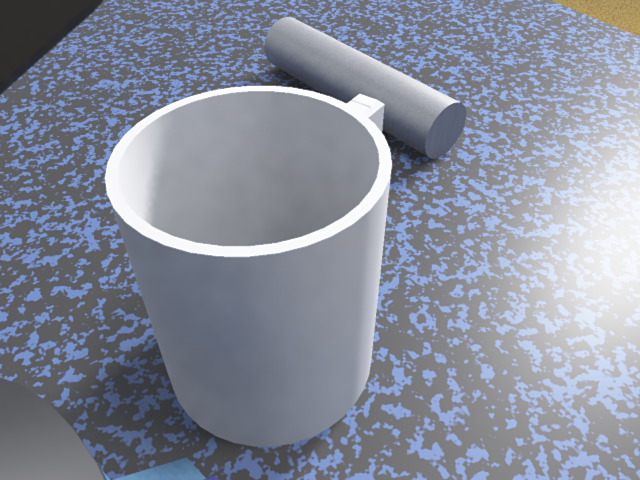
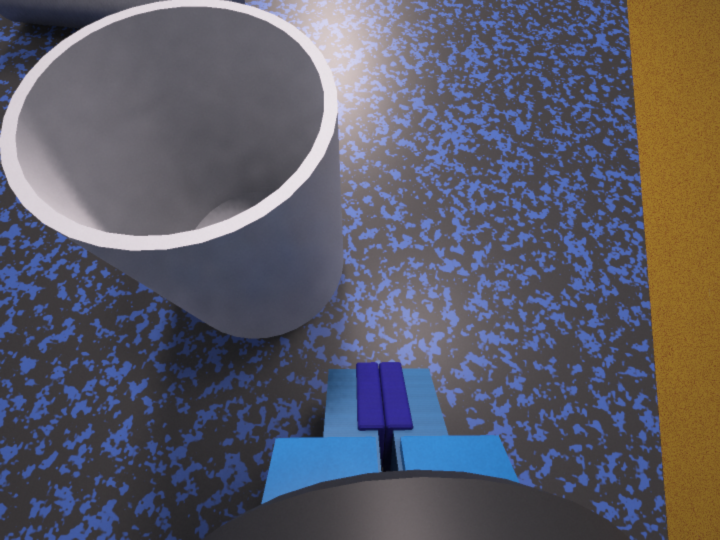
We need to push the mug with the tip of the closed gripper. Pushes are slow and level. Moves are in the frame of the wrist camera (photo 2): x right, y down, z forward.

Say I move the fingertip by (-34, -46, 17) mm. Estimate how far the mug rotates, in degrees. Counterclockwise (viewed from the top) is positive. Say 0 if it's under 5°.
0

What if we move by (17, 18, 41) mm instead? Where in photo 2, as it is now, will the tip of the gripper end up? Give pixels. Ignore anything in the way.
(410, 394)

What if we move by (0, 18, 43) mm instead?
(372, 394)
